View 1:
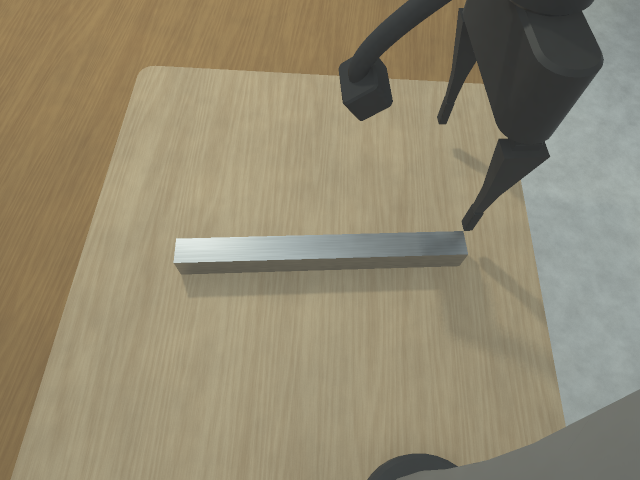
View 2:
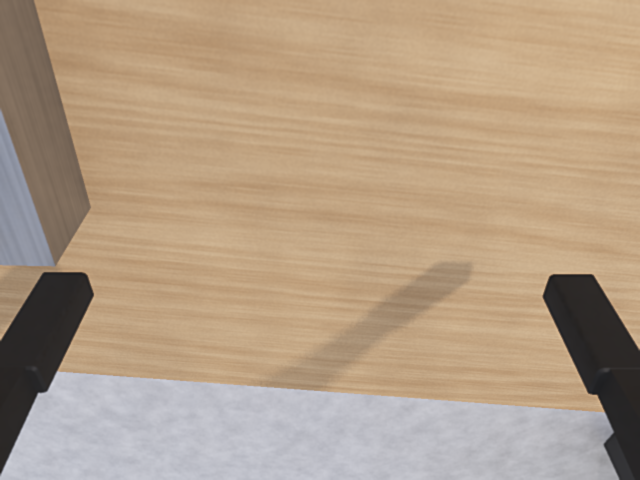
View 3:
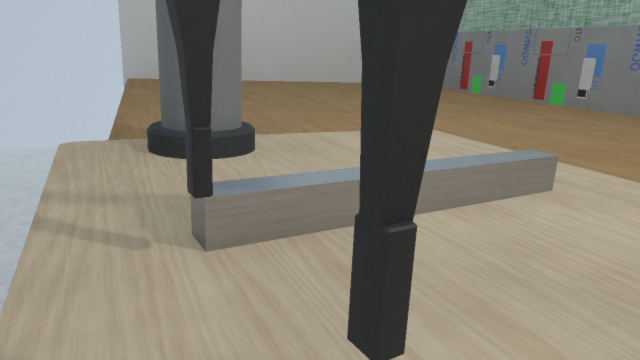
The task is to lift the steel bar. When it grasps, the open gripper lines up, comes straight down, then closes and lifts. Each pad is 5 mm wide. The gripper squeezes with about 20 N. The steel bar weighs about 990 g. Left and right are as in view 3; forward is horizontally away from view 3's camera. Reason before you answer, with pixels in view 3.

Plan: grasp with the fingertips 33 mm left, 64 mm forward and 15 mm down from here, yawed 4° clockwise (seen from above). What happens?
Open fingertips: [178, 184] and [239, 262]
Their height above the table: 13 mm
Way in: clear.
The fingers overlap it by 12 mm from their tips.
Width at the pads: 21 mm
Once gripped, the pads press on it head-on.
Weight: about 990 g
Center of mass: [407, 188], 118 mm horizontally from the middle of where it's gripped
That's more twist than the pads can resist.
Answer: It swings in the fingers, since they grip too far from its center of mass.
